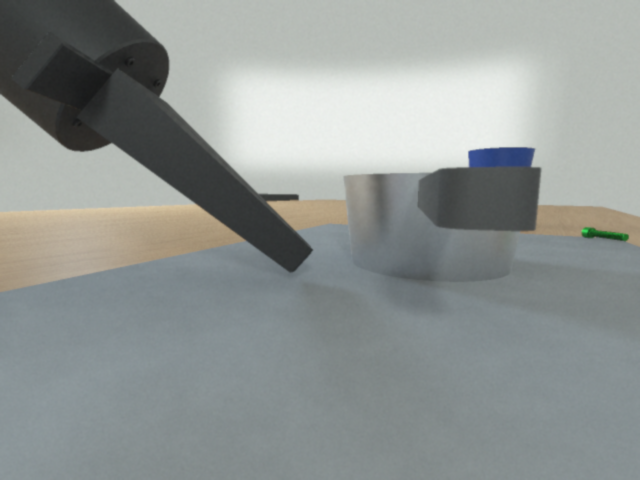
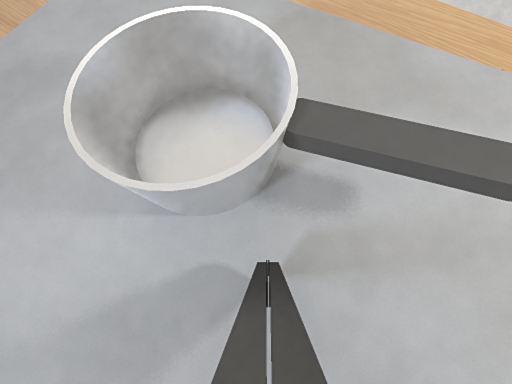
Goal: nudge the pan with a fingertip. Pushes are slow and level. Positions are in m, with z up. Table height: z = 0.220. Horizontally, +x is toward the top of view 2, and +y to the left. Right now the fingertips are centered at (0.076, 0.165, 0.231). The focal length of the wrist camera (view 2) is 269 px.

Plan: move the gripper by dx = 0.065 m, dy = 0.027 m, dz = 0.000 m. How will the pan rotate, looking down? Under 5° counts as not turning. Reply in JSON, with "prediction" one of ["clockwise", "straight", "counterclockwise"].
{"prediction": "straight"}
